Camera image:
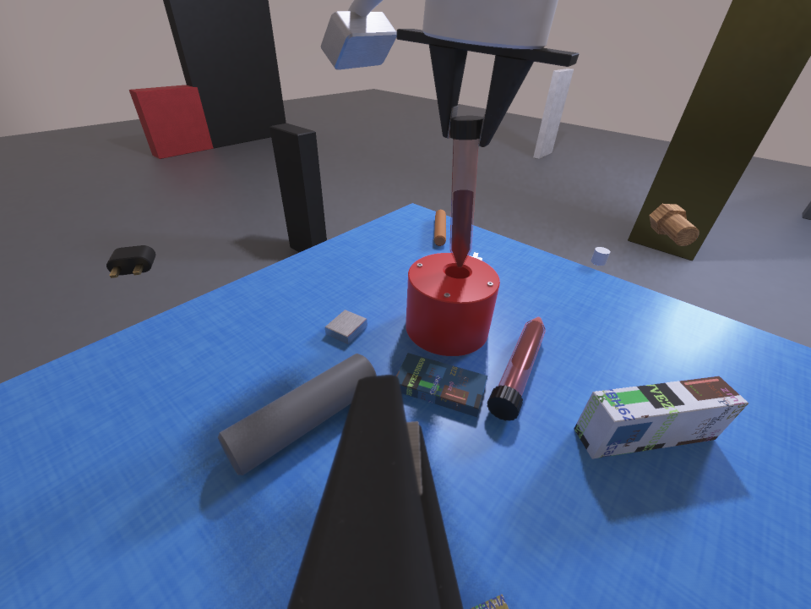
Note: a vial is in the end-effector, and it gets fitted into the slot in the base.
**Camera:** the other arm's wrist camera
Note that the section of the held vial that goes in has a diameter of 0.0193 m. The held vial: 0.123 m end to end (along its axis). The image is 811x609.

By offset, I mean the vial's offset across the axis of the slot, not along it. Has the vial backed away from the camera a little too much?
Yes

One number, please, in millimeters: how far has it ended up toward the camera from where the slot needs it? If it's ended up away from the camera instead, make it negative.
-3.7 mm

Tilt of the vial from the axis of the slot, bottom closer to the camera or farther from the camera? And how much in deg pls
2° closer

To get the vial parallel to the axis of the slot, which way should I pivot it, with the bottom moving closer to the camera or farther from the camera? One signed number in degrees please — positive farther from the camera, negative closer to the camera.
2
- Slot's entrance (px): (457, 270)
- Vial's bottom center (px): (459, 266)
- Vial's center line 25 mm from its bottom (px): (461, 241)
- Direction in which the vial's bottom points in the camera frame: [0.04, 0.83, 0.56]
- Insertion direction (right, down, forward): [-0.03, 0.79, 0.61]
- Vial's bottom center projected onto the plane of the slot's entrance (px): (459, 268)
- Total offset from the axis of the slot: 4.0 mm
